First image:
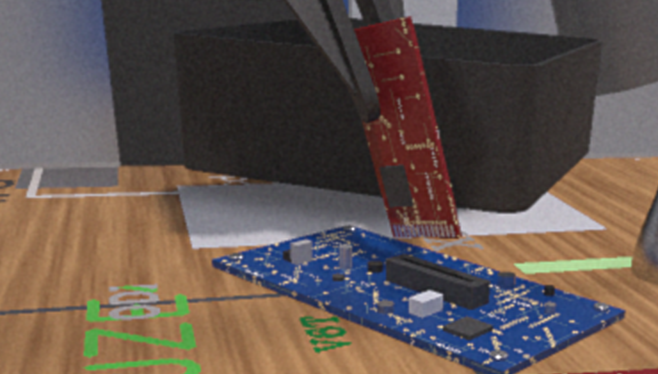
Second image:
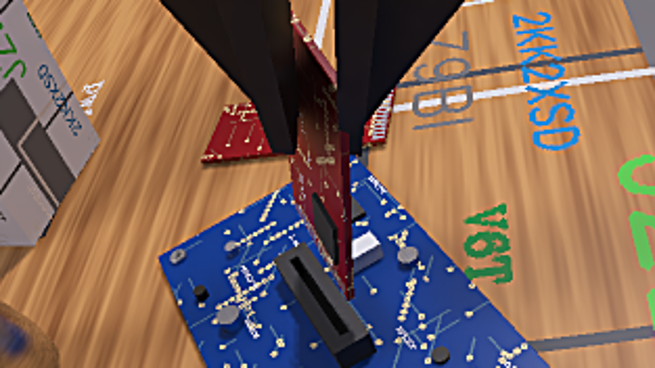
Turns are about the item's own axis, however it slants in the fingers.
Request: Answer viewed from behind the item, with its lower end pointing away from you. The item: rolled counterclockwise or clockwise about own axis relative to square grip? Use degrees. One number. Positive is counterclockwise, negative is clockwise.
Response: 27
